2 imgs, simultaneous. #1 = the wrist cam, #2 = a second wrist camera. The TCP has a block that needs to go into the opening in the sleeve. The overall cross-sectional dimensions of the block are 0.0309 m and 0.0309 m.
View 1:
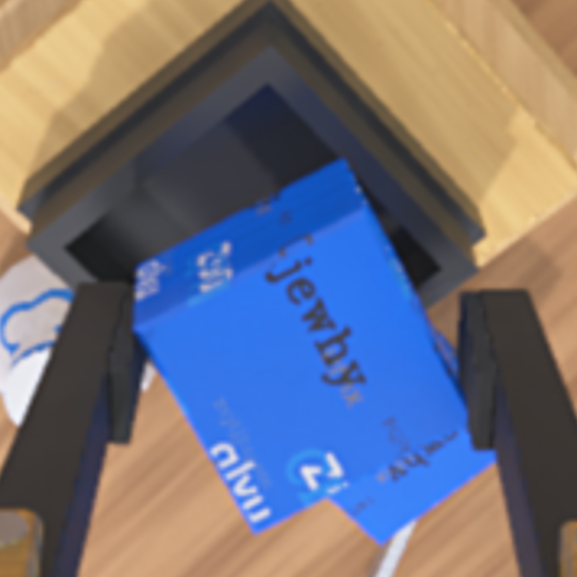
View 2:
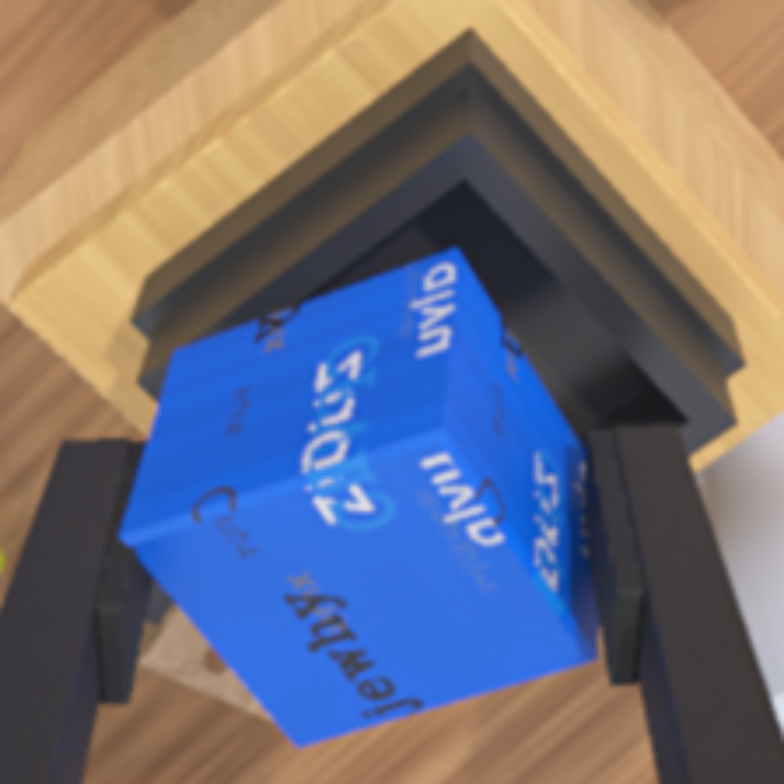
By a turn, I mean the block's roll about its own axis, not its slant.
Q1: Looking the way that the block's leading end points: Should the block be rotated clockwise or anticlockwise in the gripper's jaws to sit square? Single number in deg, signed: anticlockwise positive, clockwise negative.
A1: -28
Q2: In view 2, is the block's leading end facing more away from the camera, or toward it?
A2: Away
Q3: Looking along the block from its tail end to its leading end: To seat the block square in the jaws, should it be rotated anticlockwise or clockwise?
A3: Clockwise
